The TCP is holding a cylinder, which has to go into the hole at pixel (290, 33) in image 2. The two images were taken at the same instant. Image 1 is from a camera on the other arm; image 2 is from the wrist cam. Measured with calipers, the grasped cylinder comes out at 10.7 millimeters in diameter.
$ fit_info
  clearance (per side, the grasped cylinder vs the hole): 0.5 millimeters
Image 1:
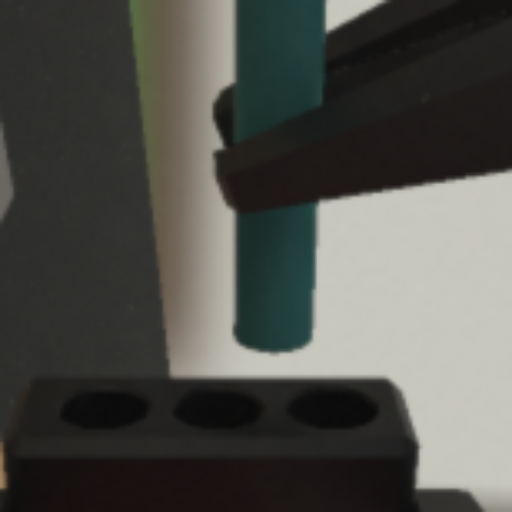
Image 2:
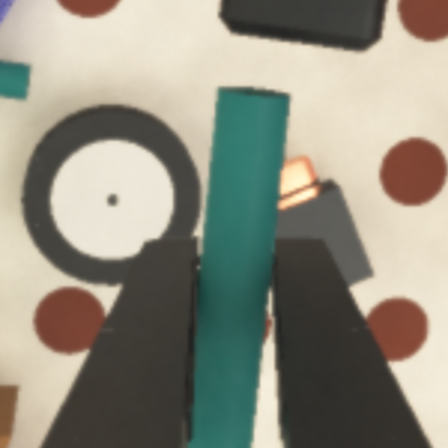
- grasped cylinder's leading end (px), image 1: (273, 335)
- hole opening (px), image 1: (217, 406)
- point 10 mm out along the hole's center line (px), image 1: (218, 339)
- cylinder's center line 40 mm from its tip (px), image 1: (280, 32)
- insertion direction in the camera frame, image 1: [0.00, 0.89, 0.45]
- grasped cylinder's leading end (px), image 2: (254, 91)
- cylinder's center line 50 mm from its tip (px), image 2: (220, 417)
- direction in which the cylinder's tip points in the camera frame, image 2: [0.10, -0.98, -0.17]
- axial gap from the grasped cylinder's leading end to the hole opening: 0.0086 m
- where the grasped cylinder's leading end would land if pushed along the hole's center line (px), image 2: (262, 32)
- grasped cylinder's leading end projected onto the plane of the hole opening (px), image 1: (271, 391)
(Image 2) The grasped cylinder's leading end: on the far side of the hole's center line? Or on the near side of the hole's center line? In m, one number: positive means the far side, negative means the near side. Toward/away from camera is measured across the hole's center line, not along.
-0.0077
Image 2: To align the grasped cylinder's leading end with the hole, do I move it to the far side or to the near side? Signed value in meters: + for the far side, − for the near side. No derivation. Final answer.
0.0077
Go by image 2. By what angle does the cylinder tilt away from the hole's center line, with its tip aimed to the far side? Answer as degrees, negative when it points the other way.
0
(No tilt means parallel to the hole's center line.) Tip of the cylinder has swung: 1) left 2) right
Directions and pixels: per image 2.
1
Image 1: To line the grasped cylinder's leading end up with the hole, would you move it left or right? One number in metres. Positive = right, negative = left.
-0.0073
